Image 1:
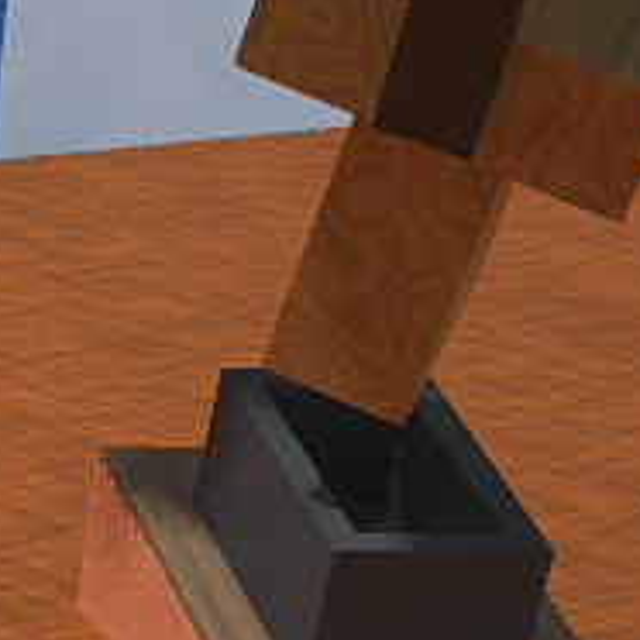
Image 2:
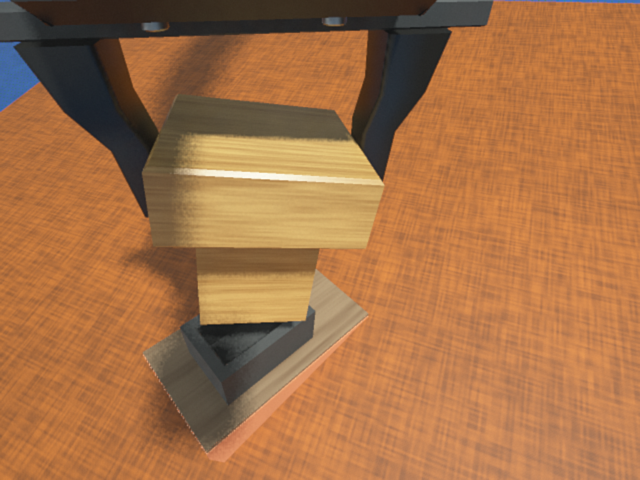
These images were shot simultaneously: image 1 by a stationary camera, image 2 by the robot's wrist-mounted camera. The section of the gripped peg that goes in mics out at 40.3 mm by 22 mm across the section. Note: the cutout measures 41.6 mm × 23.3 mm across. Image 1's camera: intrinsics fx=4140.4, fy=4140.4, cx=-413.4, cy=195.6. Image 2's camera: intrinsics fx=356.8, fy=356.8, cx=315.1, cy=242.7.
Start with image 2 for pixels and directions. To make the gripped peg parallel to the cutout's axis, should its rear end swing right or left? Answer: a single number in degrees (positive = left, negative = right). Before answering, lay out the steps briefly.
Tip at (253, 301)
50 mm back along its center line: (260, 196)
If it were straight, that would be at (242, 208)
The difference has a component of 19.8 px right
At about 3.14 px/mm, that's 19.8 / 3.14 = 6.3 mm
Its rear end leans asin(6.3 / 50) = 7° that way, so its tip points left
Final answer: 7
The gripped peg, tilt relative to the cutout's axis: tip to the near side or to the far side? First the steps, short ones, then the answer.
If it were straight, the gripped peg would be seen about 36° from end-on
It's seen about 43° from end-on
Its rear end leans 43 - 36 = 7° to the far side, so its tip points to the near side
Final answer: near side
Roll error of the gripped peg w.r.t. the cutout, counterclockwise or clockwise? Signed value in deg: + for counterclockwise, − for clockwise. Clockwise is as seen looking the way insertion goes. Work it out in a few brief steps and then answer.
Across its tip, its midline runs from (202, 302) to (301, 300)
Matched to the cutout, that would run from (209, 324) to (290, 282)
So it's rolled about 34° clockwise
Final answer: -34
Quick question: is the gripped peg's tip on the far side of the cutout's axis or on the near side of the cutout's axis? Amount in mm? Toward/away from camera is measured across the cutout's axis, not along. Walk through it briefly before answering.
Image 2: tip at (253, 301), cutout at (249, 318)
Image 1: tip at (368, 327), cutout at (383, 457)
Let g be the gap along the axis, d the offset away from image 2's camera, and s the offset to the right in image 2
s ≈ 2.7 mm
In image 2 it looks 6.6 mm out along the axis: 0.55 g + 0.84 d - 0.01 s = 6.6
In image 1 it looks 18.2 mm out along the axis: 0.88 g - 0.03 d - 0.47 s = 18.2
Solving: g = 21.9 mm, d = -6.5 mm
Final answer: 6.5 mm to the near side
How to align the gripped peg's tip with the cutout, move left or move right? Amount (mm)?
2.7 mm left
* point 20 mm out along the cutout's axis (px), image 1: (411, 342)
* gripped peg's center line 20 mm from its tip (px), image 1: (409, 221)
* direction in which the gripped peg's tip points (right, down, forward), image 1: [-0.19, 0.79, 0.58]
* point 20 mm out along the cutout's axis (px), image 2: (245, 292)
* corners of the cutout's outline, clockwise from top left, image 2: (196, 327), (269, 281), (299, 310), (225, 364)
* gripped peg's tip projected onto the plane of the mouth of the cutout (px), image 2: (256, 329)
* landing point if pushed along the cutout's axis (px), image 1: (338, 453)
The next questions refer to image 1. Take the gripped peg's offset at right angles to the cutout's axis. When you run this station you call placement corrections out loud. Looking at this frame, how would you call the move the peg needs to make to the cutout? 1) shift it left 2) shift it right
2
